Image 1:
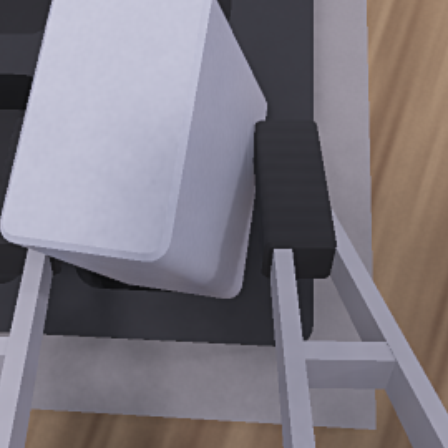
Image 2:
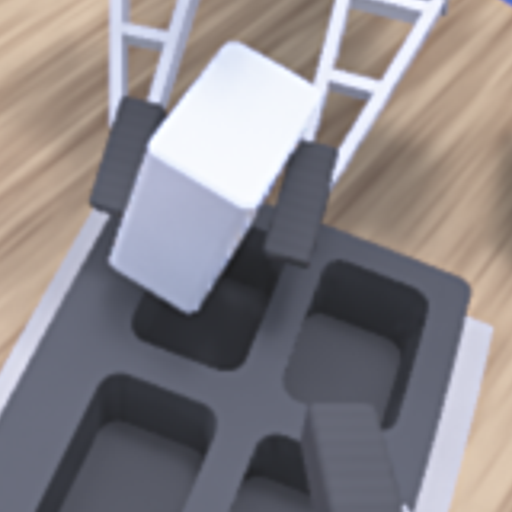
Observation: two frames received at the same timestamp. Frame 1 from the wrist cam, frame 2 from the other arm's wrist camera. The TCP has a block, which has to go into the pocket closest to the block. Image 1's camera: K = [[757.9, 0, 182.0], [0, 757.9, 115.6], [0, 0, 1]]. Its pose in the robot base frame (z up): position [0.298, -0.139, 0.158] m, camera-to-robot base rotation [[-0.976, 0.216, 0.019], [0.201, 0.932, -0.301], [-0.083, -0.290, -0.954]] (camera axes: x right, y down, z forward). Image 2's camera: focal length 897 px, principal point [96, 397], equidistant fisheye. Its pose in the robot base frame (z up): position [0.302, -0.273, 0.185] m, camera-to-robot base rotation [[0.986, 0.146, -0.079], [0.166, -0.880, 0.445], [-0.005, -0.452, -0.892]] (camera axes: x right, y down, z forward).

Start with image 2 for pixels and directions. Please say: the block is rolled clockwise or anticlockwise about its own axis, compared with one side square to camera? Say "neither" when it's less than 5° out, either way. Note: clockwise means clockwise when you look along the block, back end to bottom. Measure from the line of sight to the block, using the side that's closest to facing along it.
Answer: Clockwise

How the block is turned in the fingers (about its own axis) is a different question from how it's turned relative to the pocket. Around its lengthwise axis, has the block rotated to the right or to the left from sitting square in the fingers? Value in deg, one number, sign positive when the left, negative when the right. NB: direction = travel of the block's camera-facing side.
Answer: +9.0

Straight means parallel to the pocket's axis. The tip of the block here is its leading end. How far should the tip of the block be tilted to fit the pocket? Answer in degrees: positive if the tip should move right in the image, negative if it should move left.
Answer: +10.1°

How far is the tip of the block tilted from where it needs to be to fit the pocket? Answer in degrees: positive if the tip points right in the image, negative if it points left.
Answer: -10.1°

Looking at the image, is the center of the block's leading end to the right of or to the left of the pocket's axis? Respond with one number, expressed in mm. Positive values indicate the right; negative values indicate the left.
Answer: -6.8

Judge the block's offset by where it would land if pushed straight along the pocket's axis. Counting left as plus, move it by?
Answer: -6.8 mm

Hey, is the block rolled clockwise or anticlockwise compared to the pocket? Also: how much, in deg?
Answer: 6.5° clockwise

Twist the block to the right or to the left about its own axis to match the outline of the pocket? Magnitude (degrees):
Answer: 6.5° right

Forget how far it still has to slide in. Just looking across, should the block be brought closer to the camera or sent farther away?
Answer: closer

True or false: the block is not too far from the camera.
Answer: False
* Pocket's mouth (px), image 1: [152, 179]
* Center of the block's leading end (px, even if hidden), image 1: [194, 187]
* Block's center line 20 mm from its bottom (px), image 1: [155, 151]
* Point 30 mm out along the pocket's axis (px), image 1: [124, 130]
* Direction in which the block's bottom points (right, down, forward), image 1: [0.27, 0.32, 0.91]
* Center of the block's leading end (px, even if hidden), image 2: [186, 233]
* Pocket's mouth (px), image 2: [212, 285]
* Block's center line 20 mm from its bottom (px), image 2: [213, 177]
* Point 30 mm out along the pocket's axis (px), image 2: [230, 191]
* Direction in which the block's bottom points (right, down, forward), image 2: [-0.15, 0.35, 0.92]
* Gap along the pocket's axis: 9.5 mm
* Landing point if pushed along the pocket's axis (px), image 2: [183, 261]
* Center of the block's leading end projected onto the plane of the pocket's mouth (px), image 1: [198, 199]

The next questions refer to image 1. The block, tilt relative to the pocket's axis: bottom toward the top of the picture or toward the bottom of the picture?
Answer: Down

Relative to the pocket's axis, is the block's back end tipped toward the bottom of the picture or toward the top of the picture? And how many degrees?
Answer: 2.4° up
